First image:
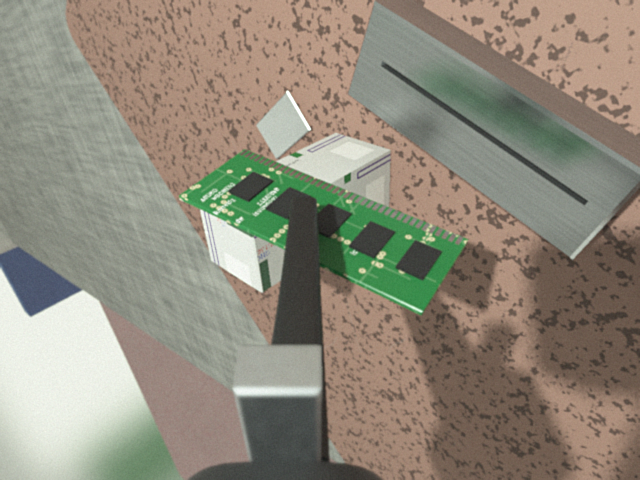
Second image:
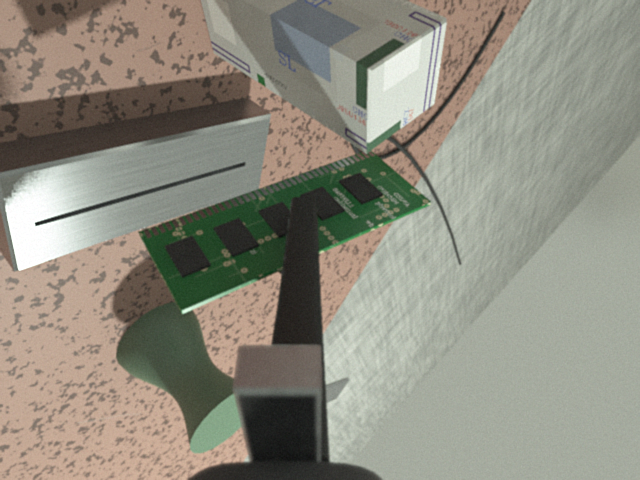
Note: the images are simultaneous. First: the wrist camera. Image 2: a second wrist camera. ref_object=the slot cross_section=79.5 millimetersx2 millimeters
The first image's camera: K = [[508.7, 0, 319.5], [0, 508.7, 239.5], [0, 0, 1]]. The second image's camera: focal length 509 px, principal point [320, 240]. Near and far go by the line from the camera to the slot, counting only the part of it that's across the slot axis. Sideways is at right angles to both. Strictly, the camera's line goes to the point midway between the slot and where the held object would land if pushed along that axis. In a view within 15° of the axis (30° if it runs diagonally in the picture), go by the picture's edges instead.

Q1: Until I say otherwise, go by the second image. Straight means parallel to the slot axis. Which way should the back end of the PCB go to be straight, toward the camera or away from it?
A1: Away from the camera, by 8°.

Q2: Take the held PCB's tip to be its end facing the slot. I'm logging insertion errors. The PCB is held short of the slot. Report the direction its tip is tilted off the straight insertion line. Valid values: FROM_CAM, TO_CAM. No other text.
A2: FROM_CAM

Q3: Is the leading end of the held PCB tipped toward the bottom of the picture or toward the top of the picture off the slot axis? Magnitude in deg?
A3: 8 degrees up

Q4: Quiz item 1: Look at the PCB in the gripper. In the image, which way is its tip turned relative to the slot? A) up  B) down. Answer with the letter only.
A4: A

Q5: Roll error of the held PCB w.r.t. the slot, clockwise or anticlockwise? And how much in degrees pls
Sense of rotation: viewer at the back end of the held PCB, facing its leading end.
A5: 12 degrees anticlockwise

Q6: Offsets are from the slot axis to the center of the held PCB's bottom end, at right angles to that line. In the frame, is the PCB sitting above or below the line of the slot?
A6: Above

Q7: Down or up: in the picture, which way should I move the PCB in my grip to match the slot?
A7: down
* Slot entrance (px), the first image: [475, 127]
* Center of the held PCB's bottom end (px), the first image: [346, 191]
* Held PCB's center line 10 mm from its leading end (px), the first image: [329, 208]
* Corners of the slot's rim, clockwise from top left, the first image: [385, 62], [584, 198], [580, 202], [383, 67]
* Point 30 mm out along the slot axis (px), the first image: [420, 160]
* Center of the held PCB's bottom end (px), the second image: [265, 187]
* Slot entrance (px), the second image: [155, 189]
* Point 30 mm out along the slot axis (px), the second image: [205, 237]
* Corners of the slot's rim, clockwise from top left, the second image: [39, 220], [242, 162], [242, 166], [39, 225]
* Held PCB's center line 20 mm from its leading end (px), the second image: [298, 226]
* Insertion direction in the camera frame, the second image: [-0.69, -0.56, 0.46]
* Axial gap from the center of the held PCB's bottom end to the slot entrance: 38.2 mm
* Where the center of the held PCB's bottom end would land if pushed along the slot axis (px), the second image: [194, 130]
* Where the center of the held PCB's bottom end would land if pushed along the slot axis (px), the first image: [417, 149]

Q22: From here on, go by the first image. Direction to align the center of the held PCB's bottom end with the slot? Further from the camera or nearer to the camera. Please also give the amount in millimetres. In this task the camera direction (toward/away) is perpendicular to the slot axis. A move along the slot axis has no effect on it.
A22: 24.5 mm nearer

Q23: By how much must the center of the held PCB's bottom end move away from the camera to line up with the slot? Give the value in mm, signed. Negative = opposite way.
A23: -24.5

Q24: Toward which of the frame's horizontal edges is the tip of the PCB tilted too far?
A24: Toward the top edge

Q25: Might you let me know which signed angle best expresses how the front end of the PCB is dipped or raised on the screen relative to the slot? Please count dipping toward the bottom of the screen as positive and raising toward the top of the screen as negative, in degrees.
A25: -10°
